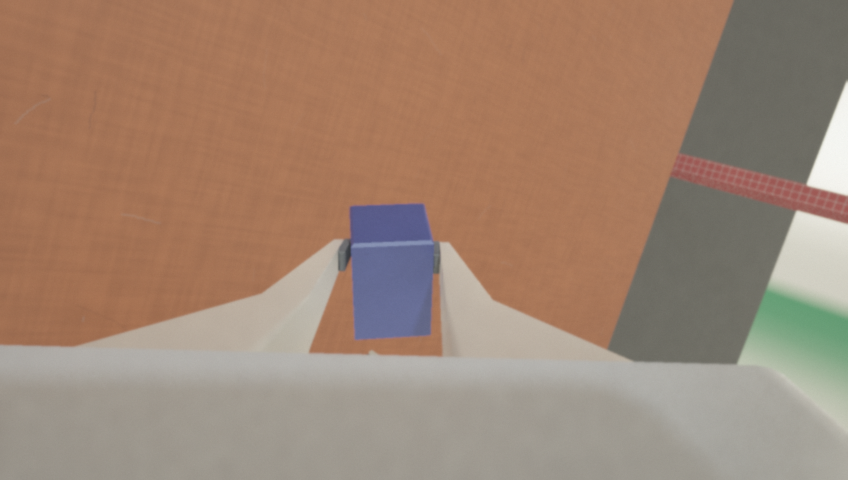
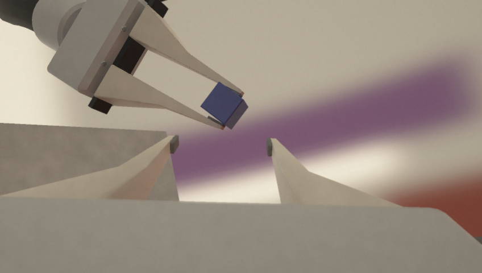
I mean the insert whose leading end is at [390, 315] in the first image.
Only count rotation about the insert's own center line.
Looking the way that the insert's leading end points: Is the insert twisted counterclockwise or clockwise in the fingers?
counterclockwise

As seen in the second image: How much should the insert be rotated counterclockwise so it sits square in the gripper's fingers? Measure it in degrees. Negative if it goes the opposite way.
7

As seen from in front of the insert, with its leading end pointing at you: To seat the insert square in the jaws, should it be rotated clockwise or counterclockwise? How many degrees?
counterclockwise, 7°

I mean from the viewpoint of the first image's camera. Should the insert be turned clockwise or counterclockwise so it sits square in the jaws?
clockwise

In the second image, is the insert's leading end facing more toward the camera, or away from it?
toward
